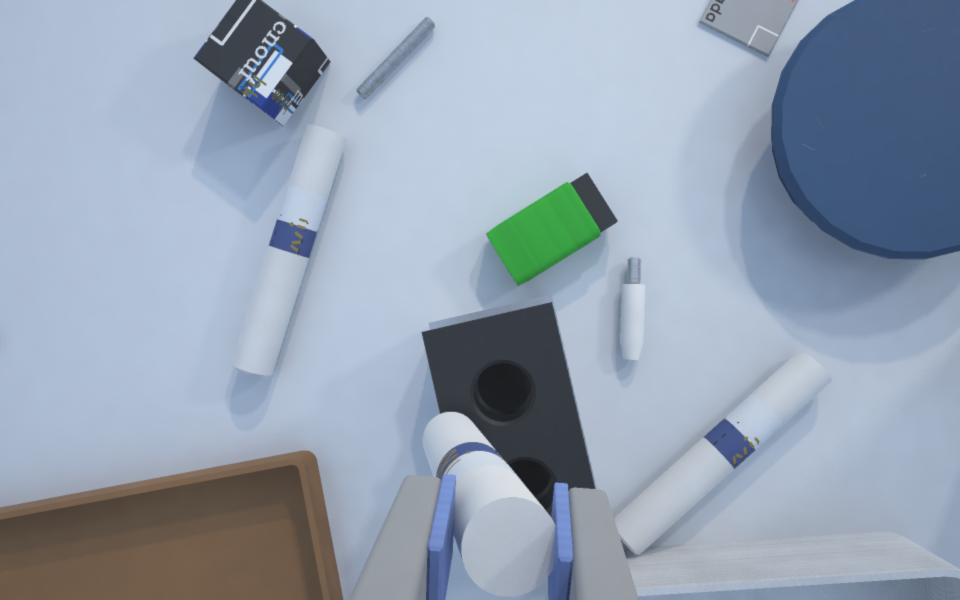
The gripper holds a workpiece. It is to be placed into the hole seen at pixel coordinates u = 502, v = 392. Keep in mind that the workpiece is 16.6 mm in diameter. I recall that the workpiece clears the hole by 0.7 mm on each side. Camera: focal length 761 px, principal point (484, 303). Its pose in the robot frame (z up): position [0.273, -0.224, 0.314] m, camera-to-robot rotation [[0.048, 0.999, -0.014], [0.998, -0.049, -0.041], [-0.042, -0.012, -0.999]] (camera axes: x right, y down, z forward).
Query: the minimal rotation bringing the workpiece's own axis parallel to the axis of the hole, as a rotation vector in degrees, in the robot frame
[11, -1, 0]
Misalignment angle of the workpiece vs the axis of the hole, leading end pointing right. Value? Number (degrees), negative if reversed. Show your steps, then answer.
Leading end at (450, 439)
50 mm back along its center line: (471, 476)
If it were straight, that would be at (431, 474)
The difference has a component of 39.4 px right
At about 4.25 px/mm, that's 39.4 / 4.25 = 9.3 mm
Its back end leans asin(9.3 / 50) = 11° that way, so its leading end points left
=> -11
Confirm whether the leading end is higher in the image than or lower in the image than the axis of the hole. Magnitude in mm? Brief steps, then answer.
Leading end at (450, 439), hole at (502, 392)
Gap along the axis ≈ 5.2 mm
Pushed straight in, it lands at (451, 436)
Its miss has a component of 43.6 px toward the bottom of the picture
Scale that way ≈ 3.27 px/mm
Offset = 43.6 / 3.27 = 13.3 mm
=> lower, 13.3 mm
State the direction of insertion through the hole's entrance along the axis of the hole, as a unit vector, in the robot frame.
[0.00, 0.00, -1.00]
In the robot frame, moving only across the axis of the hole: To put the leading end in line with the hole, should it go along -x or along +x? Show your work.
Move right ≈ 15.7 mm, along [0.05, 1.00, 0.00]
Move toward the bottom of the picture ≈ -13.3 mm, along [1.00, -0.05, 0.00]
x: 15.7 × 0.05 + -13.3 × 1.0 = -12.5 mm
=> -x
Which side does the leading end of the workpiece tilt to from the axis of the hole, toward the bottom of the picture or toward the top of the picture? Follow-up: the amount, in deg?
up, 1°
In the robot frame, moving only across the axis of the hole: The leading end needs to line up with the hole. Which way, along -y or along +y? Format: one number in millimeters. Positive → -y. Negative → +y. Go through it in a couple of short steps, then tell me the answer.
Move right ≈ 15.7 mm, along [0.05, 1.00, 0.00]
Move toward the bottom of the picture ≈ -13.3 mm, along [1.00, -0.05, 0.00]
y: 15.7 × 1.0 + -13.3 × -0.05 = 16.4 mm
=> -16.4
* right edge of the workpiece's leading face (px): (474, 438)
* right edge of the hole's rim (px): (532, 393)
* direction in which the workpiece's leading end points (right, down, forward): [-0.14, 0.00, 0.99]
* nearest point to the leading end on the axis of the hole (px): (502, 394)
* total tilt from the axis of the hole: 11°
